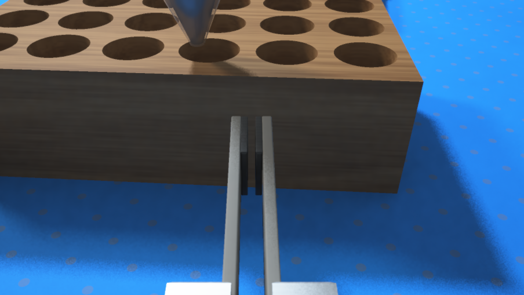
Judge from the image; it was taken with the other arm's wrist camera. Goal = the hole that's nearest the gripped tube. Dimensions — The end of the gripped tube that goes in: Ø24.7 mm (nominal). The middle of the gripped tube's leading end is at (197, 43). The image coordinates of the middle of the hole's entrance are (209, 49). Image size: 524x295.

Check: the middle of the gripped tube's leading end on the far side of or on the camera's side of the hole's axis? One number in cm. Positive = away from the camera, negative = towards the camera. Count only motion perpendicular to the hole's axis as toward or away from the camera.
-0.14
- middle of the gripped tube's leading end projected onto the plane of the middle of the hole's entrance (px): (198, 51)

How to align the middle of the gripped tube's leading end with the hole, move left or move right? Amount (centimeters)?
right, 0.51 cm

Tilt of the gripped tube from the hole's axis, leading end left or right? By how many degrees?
right, 2 degrees

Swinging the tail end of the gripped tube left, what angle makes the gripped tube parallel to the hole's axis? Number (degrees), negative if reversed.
-2

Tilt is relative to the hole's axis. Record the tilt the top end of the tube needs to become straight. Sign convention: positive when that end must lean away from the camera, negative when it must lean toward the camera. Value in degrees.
5°

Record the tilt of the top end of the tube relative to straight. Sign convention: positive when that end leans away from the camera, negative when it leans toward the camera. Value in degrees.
-5°
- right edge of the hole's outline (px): (240, 48)
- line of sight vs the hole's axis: 68 degrees
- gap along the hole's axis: 0.37 cm
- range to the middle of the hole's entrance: 21.3 cm
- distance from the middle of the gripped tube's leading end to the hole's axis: 0.53 cm
